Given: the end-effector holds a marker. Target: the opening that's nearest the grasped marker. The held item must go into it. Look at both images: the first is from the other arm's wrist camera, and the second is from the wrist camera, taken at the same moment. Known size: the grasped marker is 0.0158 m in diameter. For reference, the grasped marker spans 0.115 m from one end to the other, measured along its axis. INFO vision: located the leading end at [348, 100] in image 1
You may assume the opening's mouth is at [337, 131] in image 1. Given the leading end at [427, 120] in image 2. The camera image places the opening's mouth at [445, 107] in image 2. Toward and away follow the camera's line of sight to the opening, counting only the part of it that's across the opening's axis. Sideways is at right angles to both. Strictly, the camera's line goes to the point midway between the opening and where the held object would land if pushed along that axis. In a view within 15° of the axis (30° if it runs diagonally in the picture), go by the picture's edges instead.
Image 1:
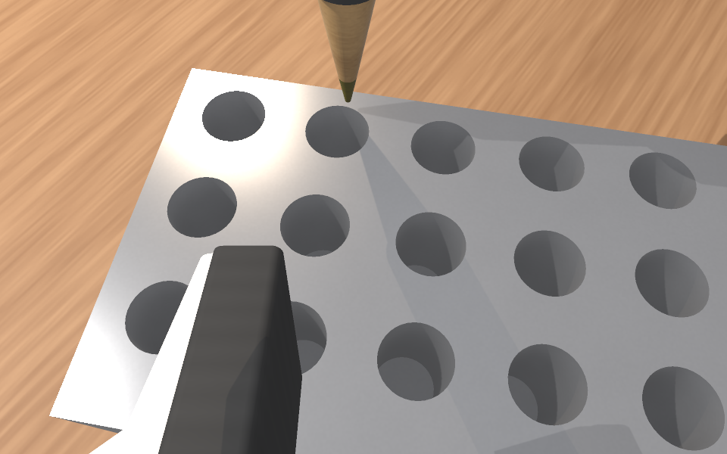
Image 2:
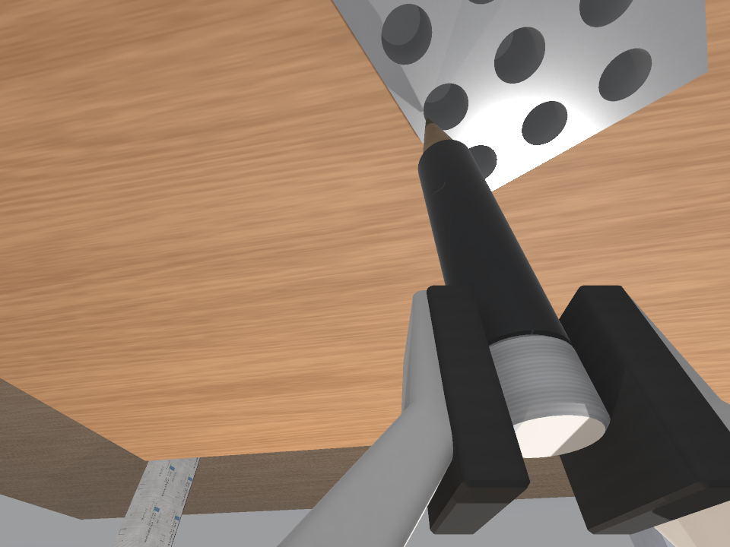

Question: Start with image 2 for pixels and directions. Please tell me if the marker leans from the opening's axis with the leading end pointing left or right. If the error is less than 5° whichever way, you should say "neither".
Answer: neither
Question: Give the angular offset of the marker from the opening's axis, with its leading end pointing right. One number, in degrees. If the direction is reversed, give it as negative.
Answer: 0.0
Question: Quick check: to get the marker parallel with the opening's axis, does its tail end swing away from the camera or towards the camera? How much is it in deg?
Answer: 0.0°
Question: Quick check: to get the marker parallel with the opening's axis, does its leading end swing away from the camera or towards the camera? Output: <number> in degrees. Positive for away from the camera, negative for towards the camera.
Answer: 0.0
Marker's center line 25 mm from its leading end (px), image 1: [347, 25]
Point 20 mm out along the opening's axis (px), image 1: [334, 78]
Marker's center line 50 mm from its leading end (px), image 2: [453, 187]
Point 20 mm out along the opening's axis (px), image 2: [456, 127]
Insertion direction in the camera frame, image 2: [0.00, -0.69, 0.73]
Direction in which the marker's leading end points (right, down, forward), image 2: [0.00, -0.69, 0.73]
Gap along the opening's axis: 4 mm
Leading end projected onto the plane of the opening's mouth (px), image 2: [426, 116]
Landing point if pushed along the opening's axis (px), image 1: [348, 109]
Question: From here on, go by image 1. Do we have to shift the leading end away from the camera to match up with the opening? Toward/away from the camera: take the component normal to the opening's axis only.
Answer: No
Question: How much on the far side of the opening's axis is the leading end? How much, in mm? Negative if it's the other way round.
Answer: 7
